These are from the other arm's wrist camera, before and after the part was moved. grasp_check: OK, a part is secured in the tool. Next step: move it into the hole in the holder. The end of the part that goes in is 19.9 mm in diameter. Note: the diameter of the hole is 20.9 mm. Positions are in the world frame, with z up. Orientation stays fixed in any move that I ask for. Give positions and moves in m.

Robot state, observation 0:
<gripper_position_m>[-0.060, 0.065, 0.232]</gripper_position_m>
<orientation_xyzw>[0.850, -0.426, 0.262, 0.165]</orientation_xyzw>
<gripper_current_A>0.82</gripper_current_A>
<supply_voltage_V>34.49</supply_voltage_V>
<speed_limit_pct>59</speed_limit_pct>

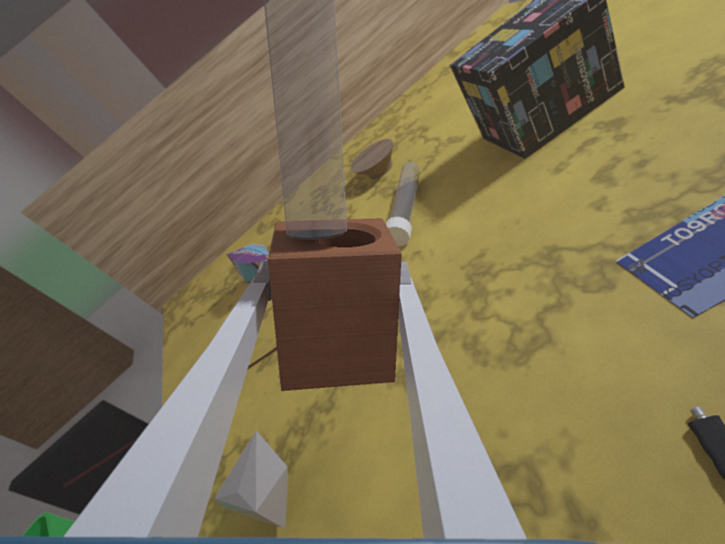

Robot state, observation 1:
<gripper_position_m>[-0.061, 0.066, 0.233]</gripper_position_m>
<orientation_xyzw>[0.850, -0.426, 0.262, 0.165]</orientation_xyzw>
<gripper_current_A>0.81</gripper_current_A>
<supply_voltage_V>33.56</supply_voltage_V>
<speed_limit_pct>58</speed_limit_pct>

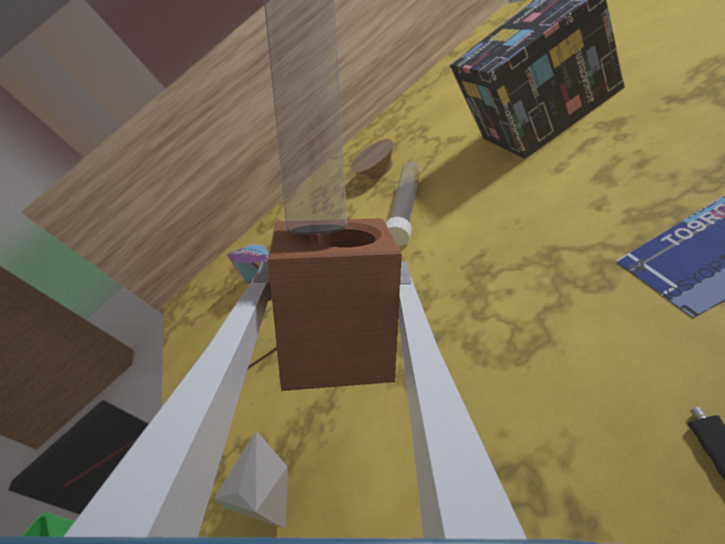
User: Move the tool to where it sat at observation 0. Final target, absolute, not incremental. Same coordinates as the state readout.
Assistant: [-0.060, 0.065, 0.232]
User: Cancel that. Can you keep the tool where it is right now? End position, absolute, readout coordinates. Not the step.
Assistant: [-0.061, 0.066, 0.233]
